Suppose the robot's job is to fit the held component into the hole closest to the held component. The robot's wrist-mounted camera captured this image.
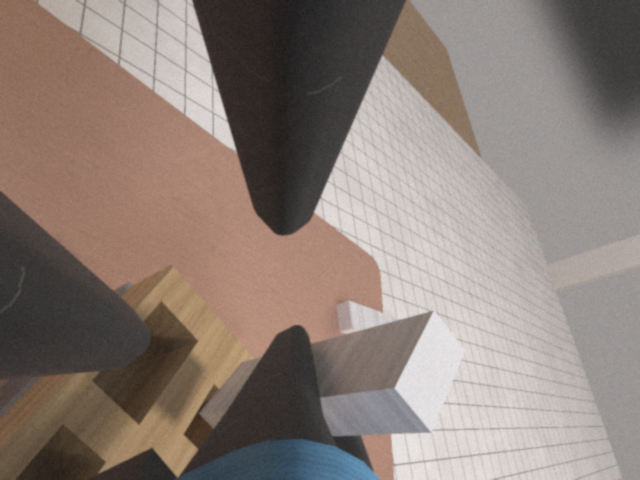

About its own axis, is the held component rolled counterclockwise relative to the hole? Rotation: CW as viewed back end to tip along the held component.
no

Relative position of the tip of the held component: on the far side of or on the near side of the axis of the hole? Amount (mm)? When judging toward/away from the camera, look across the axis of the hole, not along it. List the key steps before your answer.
Tip at [233, 399], hole at [210, 419]
Gap along the axis ≈ 19.2 mm
Pushed straight in, it lands at [195, 409]
Its miss has a component of 13.1 px to the near side
Scale that way ≈ 2.33 px/mm
Offset = 13.1 / 2.33 = 5.6 mm
Answer: 5.6 mm to the near side

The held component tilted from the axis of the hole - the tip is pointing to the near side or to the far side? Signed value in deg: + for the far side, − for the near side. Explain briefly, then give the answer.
If it were straight, the held component would be seen about 43° from end-on
It's seen about 29° from end-on
Its back end leans 43 - 29 = 14° to the near side, so its tip points to the far side
Answer: 14

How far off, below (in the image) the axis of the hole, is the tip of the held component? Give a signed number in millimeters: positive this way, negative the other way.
-4.3

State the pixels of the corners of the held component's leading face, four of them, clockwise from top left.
[241, 362], [263, 387], [224, 439], [199, 413]
